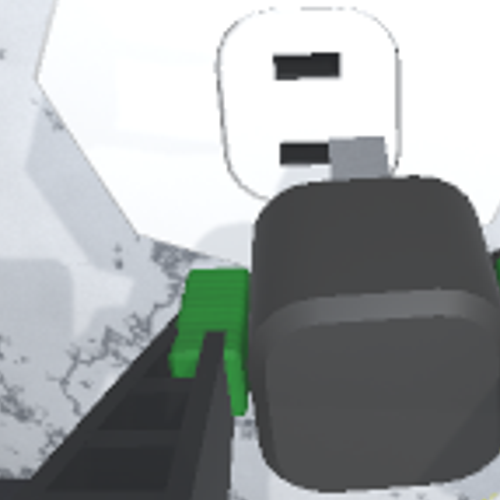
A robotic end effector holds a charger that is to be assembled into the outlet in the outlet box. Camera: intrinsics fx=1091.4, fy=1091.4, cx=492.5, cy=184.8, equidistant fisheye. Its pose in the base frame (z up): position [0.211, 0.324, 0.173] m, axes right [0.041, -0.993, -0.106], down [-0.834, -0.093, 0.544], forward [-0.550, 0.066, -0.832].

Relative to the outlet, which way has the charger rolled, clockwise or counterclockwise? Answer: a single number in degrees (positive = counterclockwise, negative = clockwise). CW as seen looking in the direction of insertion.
1
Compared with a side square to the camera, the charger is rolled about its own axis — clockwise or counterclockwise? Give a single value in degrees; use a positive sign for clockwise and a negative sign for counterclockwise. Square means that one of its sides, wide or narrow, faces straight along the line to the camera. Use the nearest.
3
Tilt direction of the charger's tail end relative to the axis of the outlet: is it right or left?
right
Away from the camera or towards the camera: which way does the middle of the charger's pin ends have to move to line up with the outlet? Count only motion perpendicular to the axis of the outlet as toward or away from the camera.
towards
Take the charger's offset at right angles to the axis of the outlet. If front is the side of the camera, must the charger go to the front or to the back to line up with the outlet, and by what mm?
To the front, 1.6 mm.
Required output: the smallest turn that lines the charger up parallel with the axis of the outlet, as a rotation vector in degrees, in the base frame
[-2, -4, -1]
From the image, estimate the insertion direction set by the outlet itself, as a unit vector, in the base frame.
[0.00, 0.22, -0.97]
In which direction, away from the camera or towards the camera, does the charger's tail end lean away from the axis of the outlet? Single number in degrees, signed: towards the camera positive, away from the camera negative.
5
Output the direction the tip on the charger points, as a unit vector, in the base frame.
[-0.08, 0.26, -0.96]
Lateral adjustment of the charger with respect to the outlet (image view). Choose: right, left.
Left
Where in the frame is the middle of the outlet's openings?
(309, 110)
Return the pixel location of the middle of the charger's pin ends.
(358, 190)
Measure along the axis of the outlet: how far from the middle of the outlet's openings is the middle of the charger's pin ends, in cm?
1.58 cm
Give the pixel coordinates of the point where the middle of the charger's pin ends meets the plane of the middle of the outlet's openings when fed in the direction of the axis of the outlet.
(356, 122)
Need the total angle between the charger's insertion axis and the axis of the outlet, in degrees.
5
